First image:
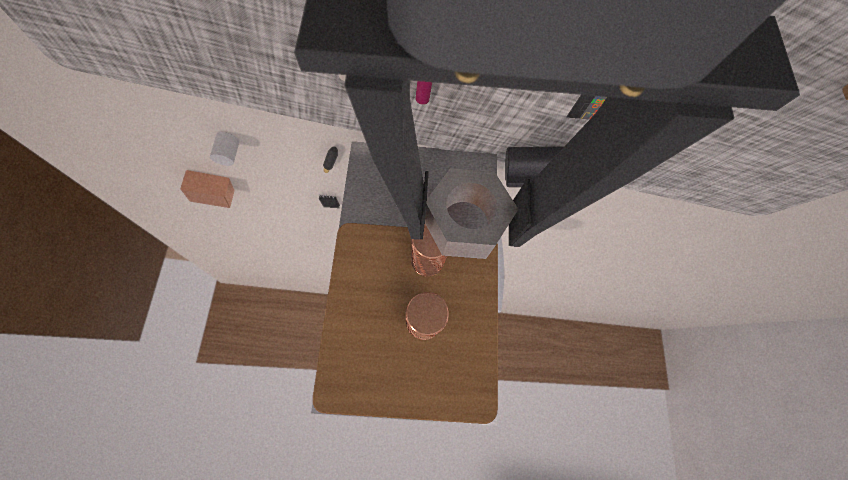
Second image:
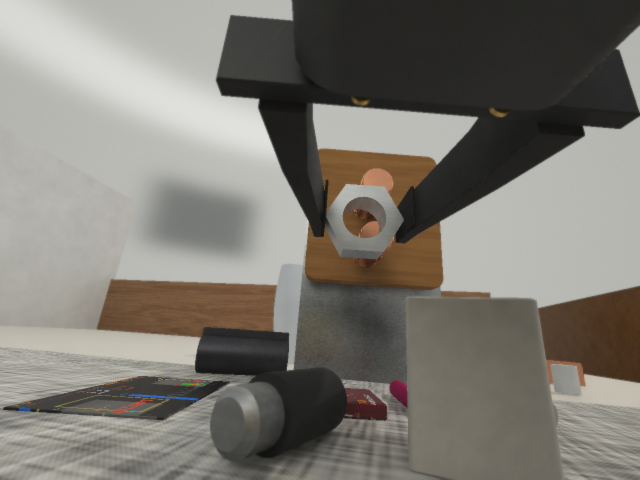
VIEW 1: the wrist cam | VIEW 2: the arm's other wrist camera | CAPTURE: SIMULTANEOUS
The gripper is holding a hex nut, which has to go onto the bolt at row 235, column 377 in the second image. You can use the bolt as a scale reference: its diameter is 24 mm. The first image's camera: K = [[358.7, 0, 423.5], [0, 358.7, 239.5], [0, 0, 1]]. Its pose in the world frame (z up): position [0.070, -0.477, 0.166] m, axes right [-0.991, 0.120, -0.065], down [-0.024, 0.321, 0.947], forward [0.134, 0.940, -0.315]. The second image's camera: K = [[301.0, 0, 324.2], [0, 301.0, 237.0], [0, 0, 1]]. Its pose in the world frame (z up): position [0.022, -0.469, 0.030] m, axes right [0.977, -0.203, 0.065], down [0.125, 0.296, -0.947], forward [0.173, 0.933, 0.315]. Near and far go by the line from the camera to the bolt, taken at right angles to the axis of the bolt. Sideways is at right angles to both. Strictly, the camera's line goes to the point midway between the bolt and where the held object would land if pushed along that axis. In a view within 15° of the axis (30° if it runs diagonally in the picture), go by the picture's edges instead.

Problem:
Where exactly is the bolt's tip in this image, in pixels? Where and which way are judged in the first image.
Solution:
(432, 238)

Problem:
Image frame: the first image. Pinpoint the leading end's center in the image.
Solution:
(464, 222)

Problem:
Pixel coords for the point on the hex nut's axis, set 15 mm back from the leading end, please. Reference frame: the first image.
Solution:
(470, 210)

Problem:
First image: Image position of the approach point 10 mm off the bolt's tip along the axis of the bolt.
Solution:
(433, 233)

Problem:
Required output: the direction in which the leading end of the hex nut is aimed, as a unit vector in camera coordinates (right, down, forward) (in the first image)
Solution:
[-0.06, 0.36, 0.93]

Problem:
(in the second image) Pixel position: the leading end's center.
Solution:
(359, 227)

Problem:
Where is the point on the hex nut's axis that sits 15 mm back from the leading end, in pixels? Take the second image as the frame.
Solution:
(363, 220)

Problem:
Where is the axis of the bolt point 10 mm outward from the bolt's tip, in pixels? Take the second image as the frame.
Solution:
(380, 231)

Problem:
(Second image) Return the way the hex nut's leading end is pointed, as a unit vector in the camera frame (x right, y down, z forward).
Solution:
[-0.02, 0.27, 0.96]

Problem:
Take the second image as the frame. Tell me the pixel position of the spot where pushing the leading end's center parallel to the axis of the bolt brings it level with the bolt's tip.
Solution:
(354, 238)

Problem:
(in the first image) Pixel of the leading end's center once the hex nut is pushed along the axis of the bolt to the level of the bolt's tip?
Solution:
(459, 235)

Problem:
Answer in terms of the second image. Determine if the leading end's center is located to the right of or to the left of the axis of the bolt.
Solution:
Left

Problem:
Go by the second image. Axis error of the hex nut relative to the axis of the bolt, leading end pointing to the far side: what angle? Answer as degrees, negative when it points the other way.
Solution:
3

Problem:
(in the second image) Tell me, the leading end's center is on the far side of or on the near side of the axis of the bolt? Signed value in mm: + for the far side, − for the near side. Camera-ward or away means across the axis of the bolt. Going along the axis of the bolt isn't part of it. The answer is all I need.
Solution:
-9.7

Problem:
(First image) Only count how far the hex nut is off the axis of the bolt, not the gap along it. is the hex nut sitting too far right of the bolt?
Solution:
yes
